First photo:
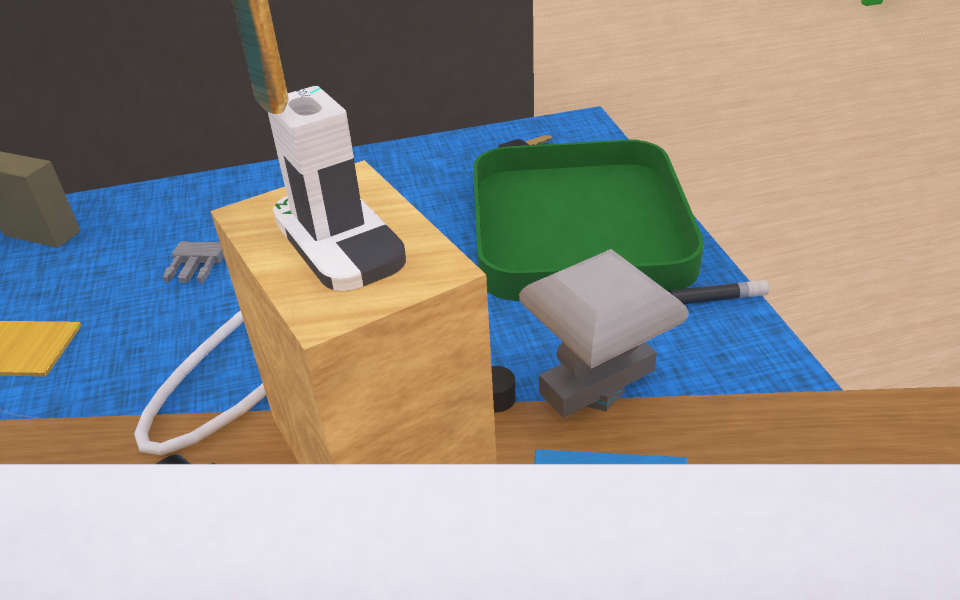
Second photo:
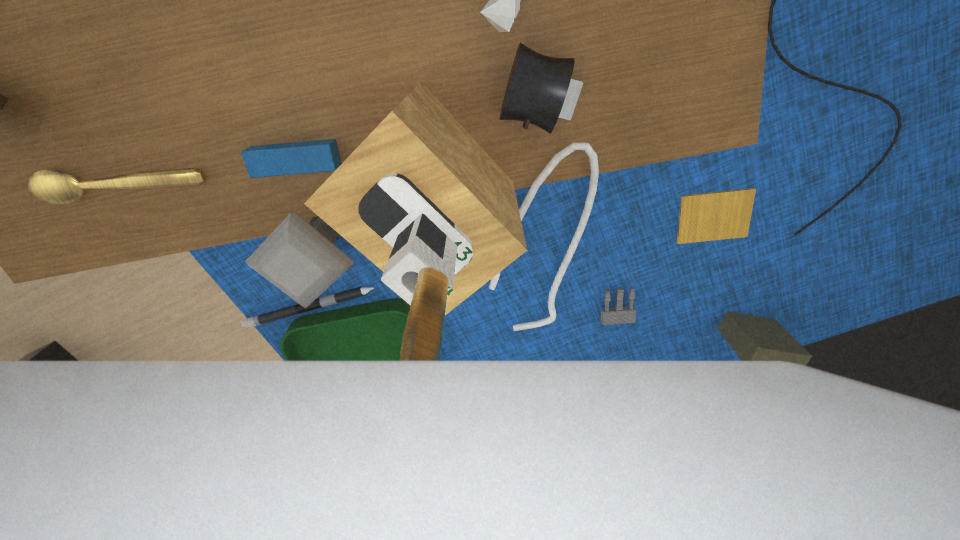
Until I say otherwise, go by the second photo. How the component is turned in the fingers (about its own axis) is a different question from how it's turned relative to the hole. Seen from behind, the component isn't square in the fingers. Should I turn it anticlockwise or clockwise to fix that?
anticlockwise
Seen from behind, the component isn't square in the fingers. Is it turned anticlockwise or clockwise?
clockwise
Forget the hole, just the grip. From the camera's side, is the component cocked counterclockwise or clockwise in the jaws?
clockwise
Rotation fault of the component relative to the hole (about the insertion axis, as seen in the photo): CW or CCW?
CCW
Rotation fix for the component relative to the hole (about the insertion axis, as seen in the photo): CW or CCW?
CW
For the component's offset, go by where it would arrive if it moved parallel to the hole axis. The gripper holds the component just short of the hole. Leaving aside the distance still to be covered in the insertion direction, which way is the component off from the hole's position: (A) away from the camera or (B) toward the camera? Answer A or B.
B
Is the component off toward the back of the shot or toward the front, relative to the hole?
Toward the front
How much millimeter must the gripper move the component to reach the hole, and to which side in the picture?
6.2 mm to the left
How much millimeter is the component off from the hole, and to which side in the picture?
6.2 mm to the right
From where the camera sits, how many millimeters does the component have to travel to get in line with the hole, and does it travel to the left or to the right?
6.2 mm, to the left
